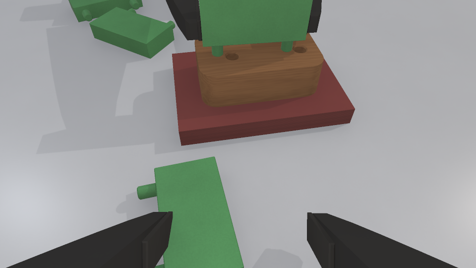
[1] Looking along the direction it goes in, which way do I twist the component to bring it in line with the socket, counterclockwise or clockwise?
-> Twist it 3° counterclockwise.
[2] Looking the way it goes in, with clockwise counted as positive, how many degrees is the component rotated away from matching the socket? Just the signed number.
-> +3
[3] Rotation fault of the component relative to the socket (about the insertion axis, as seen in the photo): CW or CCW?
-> CW
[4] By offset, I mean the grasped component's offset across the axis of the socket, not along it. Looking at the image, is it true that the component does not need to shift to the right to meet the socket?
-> No
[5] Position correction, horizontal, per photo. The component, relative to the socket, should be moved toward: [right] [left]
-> Right
